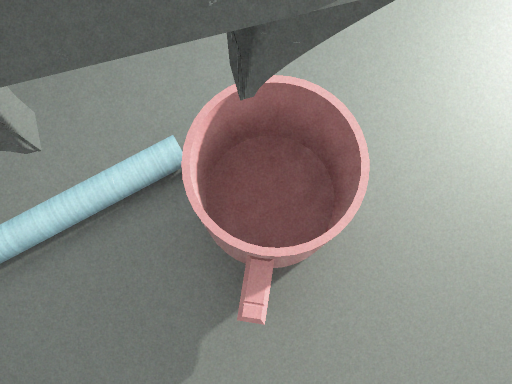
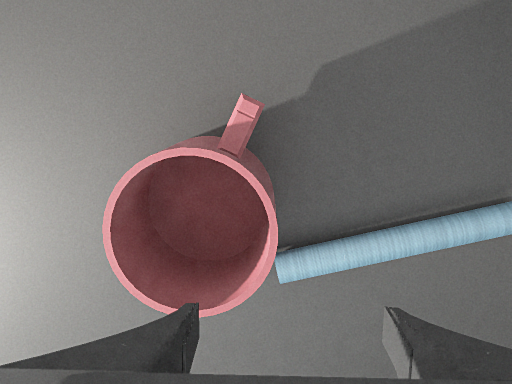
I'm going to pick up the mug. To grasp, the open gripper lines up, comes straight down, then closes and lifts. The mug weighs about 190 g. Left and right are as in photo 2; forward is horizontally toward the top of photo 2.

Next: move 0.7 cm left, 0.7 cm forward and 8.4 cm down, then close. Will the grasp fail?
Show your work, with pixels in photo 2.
Open fingertips: (208, 232) and (328, 234)
Their height above the table: 5.5 cm
Way in: clear.
The fingers overlap it by 2.1 cm from their tips.
Width at the pads: 0.5 cm
Once gripped, the pads press on it about 10° from head-on.
Weight: about 190 g
Center of mass: (206, 203), 3.7 cm horizontally from the middle of where it's gripped
The pads can hold that.
Answer: No.
